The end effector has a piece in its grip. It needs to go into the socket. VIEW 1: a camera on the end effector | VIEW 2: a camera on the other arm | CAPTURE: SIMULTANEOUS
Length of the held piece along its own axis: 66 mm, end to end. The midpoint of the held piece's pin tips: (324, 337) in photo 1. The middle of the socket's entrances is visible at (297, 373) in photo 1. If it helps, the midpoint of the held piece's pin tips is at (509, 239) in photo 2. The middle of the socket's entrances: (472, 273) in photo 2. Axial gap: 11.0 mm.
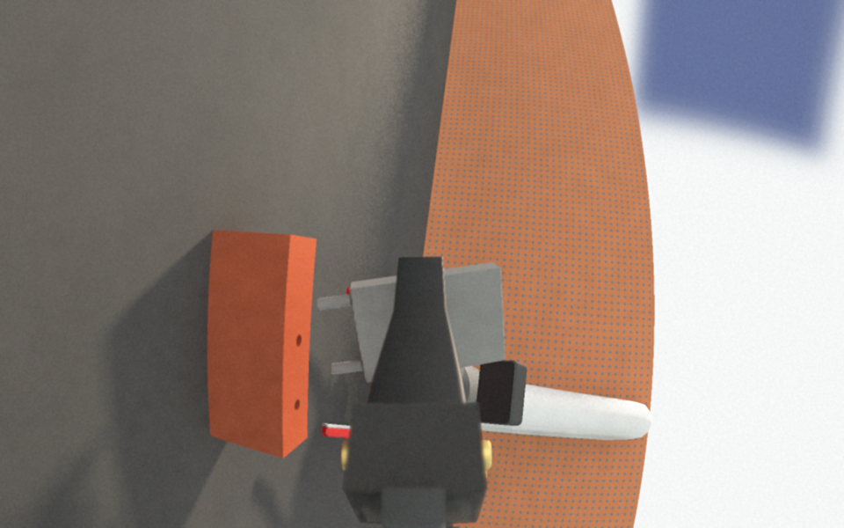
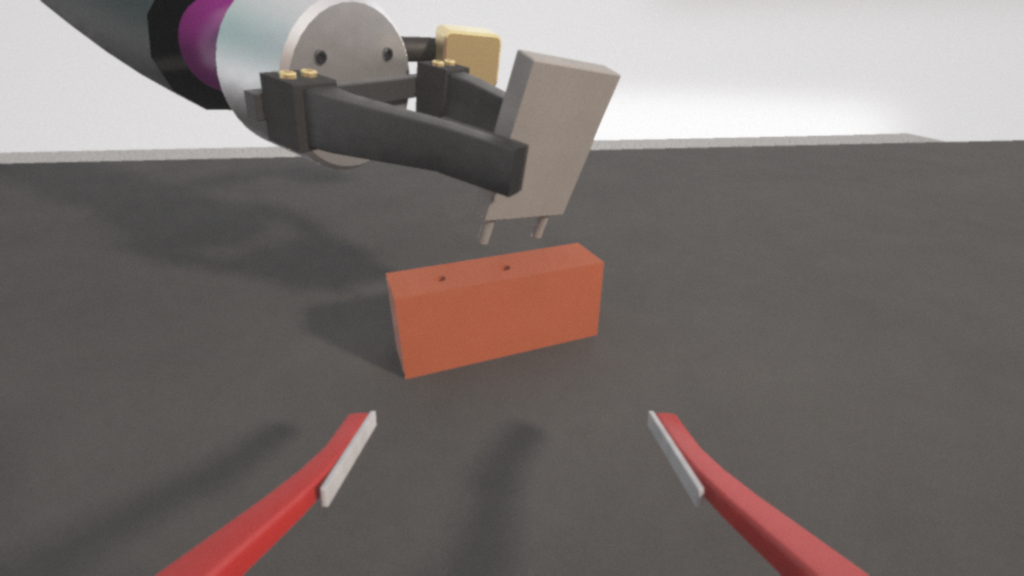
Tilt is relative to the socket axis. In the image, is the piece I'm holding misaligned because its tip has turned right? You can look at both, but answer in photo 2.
No

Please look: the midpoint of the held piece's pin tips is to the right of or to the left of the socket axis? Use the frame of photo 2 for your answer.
Right

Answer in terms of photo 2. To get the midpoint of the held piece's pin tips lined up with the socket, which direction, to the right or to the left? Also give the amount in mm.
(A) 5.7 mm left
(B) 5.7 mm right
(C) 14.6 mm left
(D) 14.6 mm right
C

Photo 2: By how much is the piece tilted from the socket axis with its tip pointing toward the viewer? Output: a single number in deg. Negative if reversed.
-11

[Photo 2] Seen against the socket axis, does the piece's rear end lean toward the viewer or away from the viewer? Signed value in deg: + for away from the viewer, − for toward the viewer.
-11

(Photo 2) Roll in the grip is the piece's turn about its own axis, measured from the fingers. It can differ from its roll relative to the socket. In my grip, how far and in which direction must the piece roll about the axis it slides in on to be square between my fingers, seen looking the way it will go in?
23° counterclockwise

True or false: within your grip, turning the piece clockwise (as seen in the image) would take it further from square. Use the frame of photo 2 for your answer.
True

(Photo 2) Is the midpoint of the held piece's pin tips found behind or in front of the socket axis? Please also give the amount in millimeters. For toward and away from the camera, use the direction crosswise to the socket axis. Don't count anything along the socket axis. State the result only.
6.4 mm behind

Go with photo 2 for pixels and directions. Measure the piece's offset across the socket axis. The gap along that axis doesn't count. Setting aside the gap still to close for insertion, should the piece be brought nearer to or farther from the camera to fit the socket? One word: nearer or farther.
nearer

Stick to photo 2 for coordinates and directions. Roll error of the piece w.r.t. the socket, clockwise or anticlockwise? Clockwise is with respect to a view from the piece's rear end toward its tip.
Anticlockwise

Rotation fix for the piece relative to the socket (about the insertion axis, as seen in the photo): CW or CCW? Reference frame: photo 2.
CW
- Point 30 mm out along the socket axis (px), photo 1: (372, 386)
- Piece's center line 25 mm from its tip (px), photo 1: (392, 328)
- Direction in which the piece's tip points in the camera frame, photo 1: [-0.99, 0.14, -0.10]
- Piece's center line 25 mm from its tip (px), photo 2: (530, 181)
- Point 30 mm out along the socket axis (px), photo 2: (469, 196)
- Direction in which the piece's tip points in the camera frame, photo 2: [-0.29, 0.75, 0.59]
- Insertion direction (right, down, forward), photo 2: [0.00, 0.88, 0.47]
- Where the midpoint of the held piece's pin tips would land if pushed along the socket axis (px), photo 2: (510, 265)
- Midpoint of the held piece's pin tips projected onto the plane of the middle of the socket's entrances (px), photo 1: (297, 333)

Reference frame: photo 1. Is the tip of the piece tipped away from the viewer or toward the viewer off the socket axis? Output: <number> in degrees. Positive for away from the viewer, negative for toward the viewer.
-12

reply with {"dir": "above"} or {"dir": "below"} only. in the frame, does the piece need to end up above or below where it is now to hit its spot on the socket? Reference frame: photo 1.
{"dir": "below"}

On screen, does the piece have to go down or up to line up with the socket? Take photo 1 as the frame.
Down

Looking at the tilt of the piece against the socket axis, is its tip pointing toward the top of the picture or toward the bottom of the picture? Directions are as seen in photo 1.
Down

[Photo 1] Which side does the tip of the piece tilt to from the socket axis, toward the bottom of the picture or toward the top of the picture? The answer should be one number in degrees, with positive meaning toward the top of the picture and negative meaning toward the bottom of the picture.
-16
